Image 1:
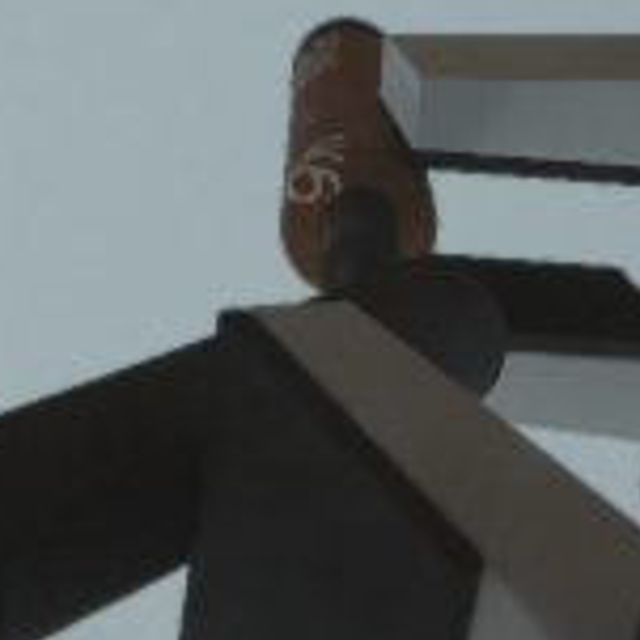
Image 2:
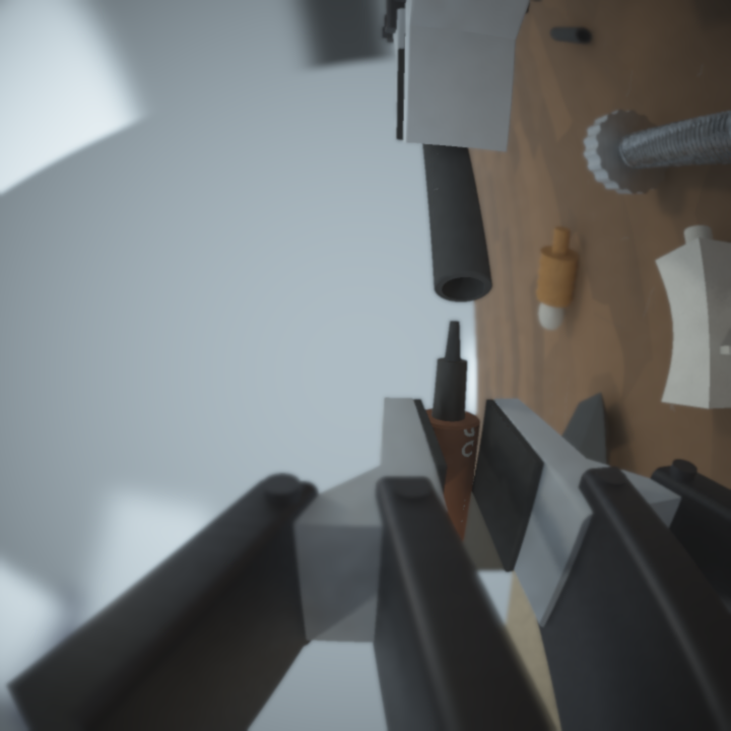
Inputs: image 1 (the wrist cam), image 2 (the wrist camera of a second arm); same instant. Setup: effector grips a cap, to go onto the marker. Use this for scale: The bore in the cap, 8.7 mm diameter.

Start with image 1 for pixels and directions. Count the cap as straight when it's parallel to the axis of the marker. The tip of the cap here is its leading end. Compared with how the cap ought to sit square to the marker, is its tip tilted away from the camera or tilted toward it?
Away from the camera

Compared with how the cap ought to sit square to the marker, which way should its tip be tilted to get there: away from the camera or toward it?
Toward it

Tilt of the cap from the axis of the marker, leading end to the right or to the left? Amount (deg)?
29° right

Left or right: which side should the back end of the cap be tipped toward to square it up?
Right
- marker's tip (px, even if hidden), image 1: [363, 300]
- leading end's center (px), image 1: [437, 334]
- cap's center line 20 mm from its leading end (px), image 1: [298, 400]
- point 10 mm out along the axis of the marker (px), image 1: [365, 343]
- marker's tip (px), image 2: [454, 320]
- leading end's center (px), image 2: [463, 288]
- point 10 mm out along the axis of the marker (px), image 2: [456, 273]
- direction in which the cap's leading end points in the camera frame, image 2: [-0.04, 0.94, -0.33]
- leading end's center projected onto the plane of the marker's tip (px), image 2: [461, 322]
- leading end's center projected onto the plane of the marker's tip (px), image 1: [432, 305]
